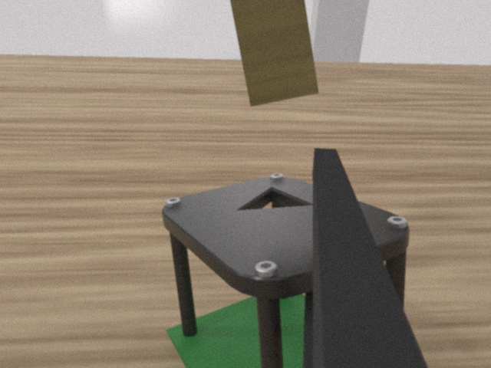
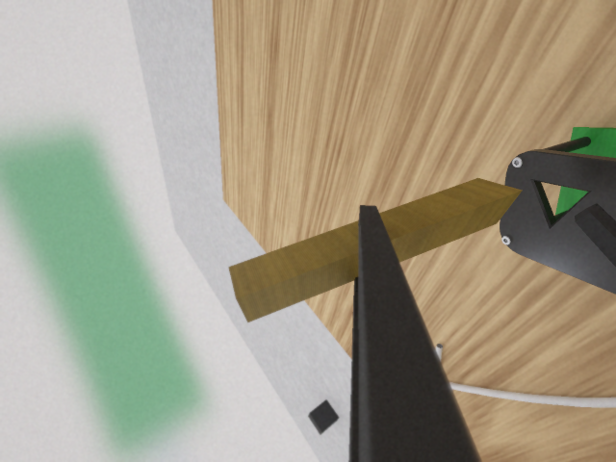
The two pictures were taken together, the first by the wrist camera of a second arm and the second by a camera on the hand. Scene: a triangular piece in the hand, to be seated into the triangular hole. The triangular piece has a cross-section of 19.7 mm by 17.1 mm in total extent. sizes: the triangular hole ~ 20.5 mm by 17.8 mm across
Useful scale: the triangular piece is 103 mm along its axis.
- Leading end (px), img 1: (282, 98)
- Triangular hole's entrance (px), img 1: (274, 200)
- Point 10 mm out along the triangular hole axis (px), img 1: (272, 168)
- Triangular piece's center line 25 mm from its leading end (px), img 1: (267, 10)
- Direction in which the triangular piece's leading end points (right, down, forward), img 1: [0.19, 0.95, 0.25]
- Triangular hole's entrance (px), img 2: (555, 200)
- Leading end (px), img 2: (498, 197)
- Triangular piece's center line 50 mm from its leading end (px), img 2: (383, 240)
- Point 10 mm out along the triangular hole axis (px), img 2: (539, 206)
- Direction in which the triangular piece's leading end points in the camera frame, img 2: [0.92, -0.32, 0.20]
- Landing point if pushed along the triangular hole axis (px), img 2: (548, 180)
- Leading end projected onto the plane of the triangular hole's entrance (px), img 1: (287, 191)
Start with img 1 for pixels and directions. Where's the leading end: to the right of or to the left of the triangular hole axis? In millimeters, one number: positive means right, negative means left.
4.1
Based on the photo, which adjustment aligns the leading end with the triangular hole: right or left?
Left
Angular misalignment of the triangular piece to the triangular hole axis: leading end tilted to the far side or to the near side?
Near side
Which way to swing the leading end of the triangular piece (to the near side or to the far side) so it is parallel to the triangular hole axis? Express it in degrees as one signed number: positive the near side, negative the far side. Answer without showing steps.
-1.9
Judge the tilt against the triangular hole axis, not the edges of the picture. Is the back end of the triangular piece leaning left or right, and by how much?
Left, 7.3°
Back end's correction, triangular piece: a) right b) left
a
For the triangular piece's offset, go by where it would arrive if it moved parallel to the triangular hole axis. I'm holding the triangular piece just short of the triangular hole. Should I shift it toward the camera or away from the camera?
I should shift it toward the camera.
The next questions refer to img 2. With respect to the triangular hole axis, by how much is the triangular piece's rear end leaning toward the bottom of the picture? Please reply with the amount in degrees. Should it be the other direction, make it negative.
1.0
